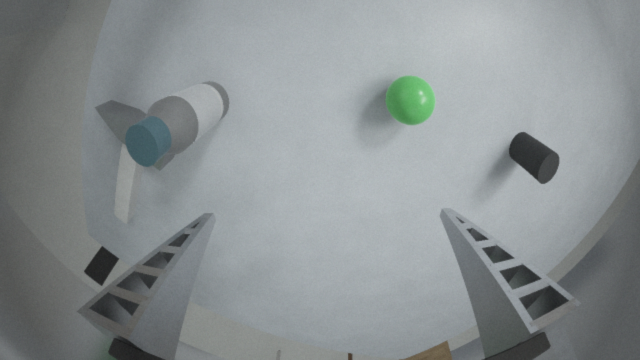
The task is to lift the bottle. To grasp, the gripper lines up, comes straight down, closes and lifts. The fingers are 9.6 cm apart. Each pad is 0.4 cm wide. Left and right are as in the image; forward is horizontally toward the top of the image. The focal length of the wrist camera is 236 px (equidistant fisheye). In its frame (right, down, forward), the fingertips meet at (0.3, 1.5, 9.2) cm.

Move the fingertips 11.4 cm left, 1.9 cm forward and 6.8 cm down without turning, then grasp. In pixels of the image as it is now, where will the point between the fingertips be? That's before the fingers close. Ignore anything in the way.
(166, 126)

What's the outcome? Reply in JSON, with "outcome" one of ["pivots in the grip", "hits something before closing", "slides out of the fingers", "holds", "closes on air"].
{"outcome": "holds"}

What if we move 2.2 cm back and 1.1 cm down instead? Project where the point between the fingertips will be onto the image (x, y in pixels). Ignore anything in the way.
(326, 236)

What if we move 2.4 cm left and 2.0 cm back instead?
(274, 249)

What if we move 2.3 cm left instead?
(270, 216)

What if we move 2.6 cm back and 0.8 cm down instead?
(326, 247)

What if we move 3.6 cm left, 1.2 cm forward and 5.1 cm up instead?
(177, 311)

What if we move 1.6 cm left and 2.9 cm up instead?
(275, 276)

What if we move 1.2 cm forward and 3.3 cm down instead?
(327, 152)

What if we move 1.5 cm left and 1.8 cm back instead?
(292, 246)
